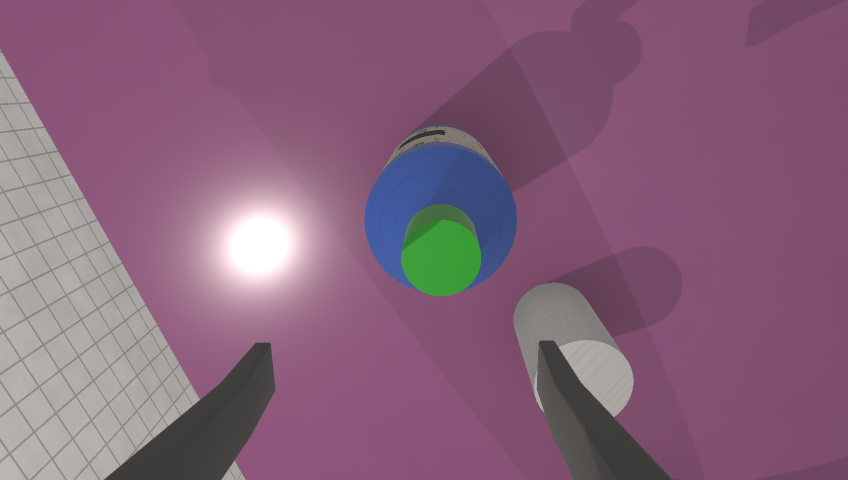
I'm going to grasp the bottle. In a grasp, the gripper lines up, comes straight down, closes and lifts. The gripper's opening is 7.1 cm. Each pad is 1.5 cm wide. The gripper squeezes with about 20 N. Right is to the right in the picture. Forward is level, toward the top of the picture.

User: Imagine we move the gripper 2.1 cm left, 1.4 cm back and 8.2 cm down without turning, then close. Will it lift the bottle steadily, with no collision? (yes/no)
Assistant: no
